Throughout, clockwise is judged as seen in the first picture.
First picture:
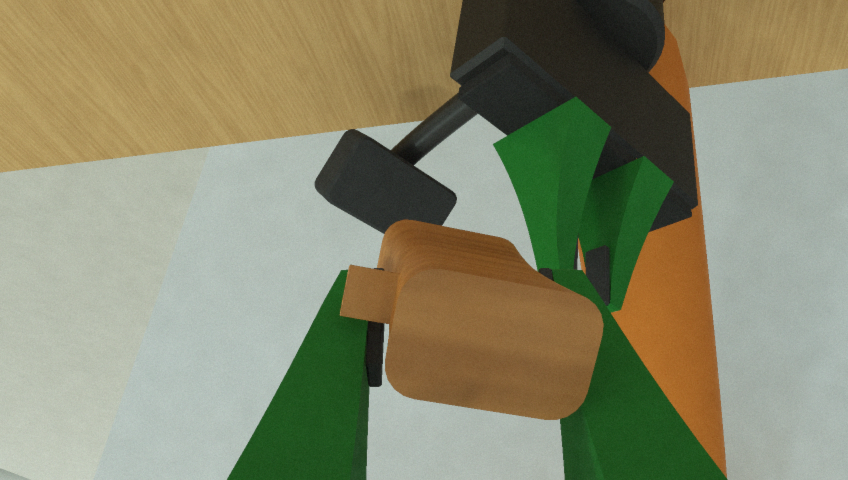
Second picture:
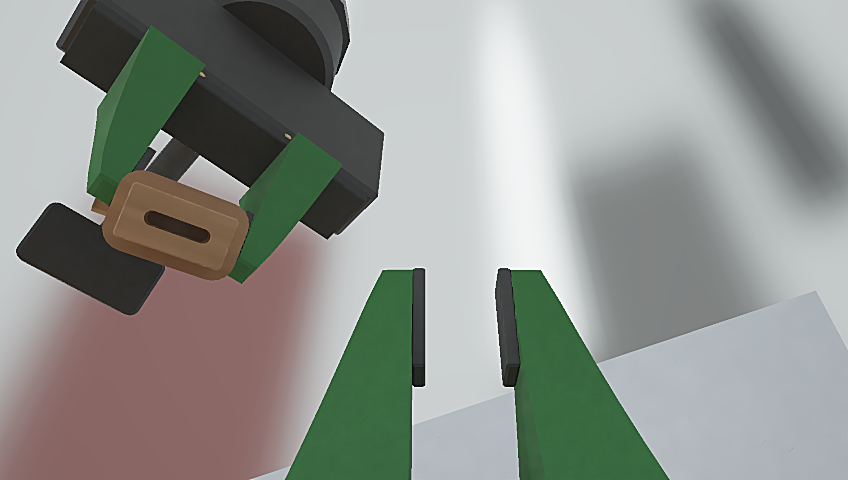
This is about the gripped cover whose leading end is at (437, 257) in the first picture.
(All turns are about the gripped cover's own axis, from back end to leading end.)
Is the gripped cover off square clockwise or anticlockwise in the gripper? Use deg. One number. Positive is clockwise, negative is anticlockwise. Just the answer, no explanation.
+12
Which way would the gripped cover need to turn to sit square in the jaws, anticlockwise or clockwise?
anticlockwise
